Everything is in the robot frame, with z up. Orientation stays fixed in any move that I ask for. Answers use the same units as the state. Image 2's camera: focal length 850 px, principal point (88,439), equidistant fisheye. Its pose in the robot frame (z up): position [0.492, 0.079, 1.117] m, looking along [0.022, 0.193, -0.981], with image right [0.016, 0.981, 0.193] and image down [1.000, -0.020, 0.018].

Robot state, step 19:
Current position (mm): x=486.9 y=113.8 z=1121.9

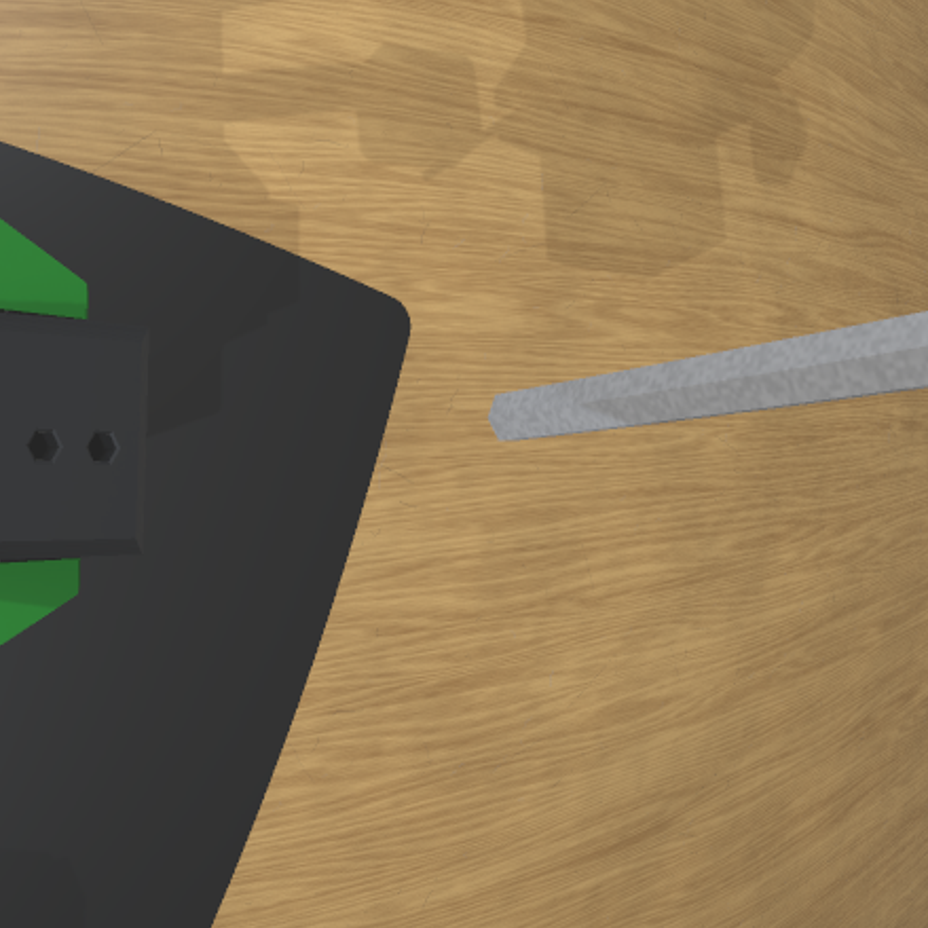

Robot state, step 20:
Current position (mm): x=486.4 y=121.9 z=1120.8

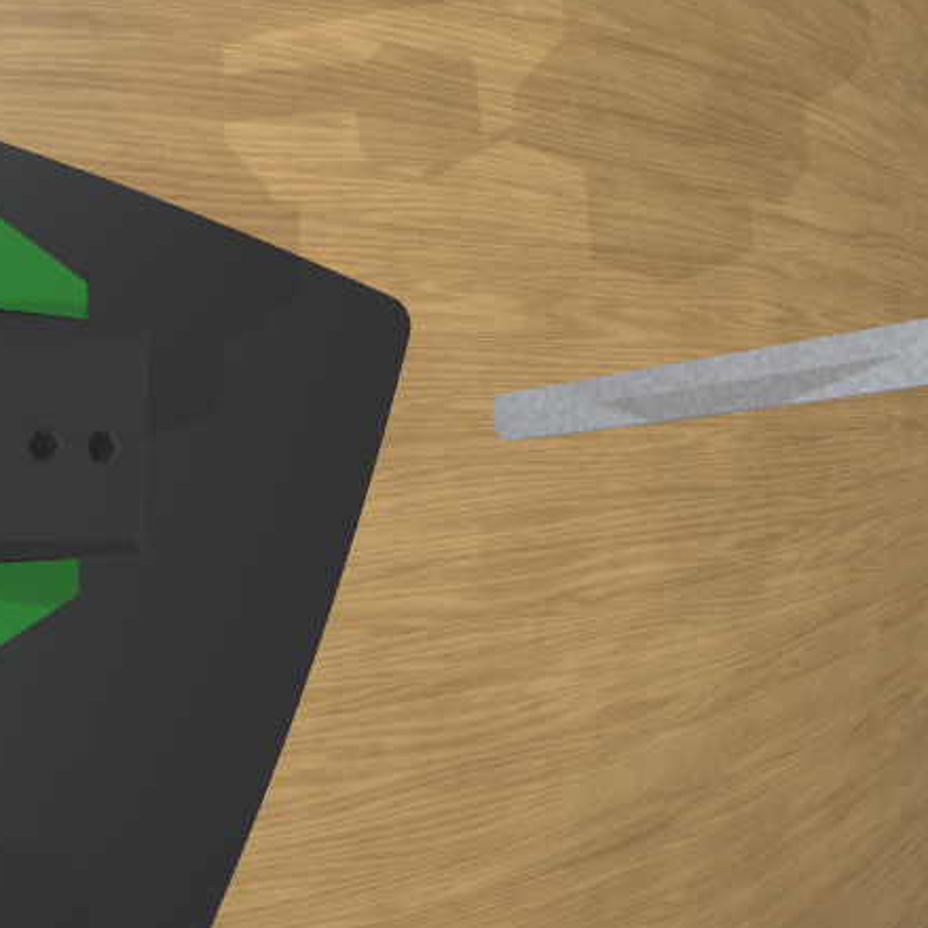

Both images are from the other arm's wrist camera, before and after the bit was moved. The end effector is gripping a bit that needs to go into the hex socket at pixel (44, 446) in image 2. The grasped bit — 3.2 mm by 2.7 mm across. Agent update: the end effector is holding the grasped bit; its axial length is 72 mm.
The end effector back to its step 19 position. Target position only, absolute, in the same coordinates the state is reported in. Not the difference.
x=486.9 y=113.8 z=1121.9
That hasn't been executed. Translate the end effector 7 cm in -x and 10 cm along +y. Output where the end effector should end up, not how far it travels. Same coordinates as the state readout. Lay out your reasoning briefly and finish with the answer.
Now at x=486.4 y=121.9 z=1120.8
Move by x=-70.0 y=100.0 z=0.0
x: 486.4 - 70.0 = 416.4
y: 121.9 + 100.0 = 221.9
z: 1120.8 + 0.0 = 1120.8
So: x=416.4 y=221.9 z=1120.8
